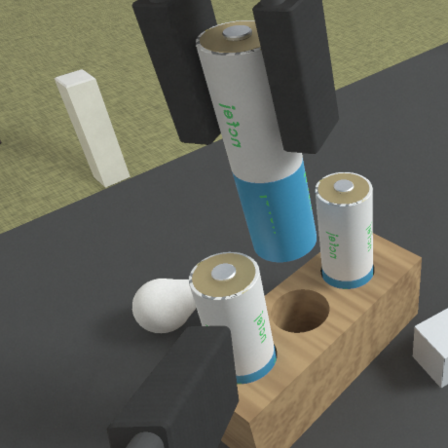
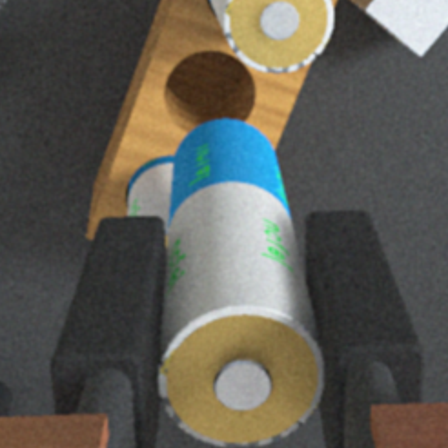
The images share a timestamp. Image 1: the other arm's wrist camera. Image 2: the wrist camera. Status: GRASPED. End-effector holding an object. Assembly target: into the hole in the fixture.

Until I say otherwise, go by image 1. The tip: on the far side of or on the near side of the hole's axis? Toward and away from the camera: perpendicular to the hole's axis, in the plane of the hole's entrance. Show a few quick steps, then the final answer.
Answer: Image 1: tip at (285, 241), hole at (300, 310)
Image 2: tip at (224, 167), hole at (210, 95)
Let g be the gap along the axis, d the offset away from image 1's camera, and s the offset to the right in image 1
s ≈ -1.9 mm
In image 1 it looks 23.6 mm out along the axis: 0.67 g + 0.74 d = 23.6
In image 2 it looks 14.9 mm out along the axis: 0.28 g - 0.93 d - 0.24 s = 14.9
Solving: g = 39.3 mm, d = -3.7 mm
Answer: Near side
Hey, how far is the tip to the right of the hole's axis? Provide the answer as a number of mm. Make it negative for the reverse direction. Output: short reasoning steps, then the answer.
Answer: Tip at (285, 241), hole at (300, 310)
Gap along the axis ≈ 39.1 mm
Pushed straight in, it lands at (296, 318)
Its miss has a component of 5.0 px left
Scale that way ≈ 2.66 px/mm
Offset = 5.0 / 2.66 = 1.9 mm
Answer: -1.9
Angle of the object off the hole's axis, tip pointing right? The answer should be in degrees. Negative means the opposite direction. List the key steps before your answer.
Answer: Tip at (285, 241)
50 mm back along its center line: (254, 107)
If it were straight, that would be at (266, 106)
The difference has a component of 11.7 px left
At about 3.71 px/mm, that's 11.7 / 3.71 = 3.2 mm
Its back end leans asin(3.2 / 50) = 4° that way, so its tip points right
Answer: 4
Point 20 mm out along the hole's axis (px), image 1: (295, 273)
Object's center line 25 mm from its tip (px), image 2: (229, 221)
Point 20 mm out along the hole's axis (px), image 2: (216, 119)
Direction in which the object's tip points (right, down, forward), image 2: [-0.06, -0.33, 0.94]
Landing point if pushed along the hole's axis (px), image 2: (210, 111)
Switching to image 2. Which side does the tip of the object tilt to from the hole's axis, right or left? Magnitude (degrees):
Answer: Right, 4°
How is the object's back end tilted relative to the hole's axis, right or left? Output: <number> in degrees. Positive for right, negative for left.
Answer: -4
